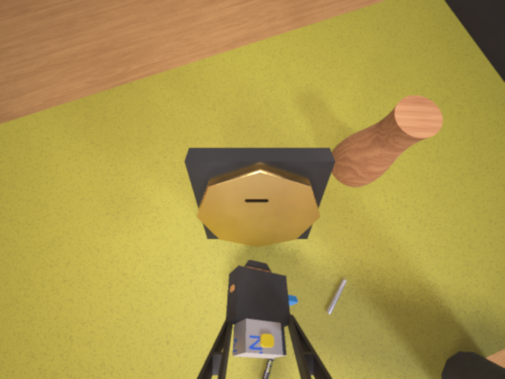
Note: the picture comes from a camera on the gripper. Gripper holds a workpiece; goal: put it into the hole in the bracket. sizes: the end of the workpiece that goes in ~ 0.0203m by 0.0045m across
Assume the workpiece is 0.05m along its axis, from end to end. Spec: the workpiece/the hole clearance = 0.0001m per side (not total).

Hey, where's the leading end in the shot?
(257,262)

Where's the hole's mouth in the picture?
(256,200)

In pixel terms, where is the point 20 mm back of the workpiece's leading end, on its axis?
(258,294)

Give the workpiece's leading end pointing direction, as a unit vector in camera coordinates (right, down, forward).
[0.00, -0.73, 0.68]

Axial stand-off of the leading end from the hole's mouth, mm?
55 mm

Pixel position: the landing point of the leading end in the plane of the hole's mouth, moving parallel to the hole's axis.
(256,199)

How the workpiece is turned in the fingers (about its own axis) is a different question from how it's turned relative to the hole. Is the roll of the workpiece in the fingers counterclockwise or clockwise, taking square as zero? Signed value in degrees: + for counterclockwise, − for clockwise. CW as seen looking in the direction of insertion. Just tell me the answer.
-28

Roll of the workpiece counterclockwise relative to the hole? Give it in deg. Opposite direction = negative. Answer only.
-28

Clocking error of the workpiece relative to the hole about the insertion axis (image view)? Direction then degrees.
CW 28 deg

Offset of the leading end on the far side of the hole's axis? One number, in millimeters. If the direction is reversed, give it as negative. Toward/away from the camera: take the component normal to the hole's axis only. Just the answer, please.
-2
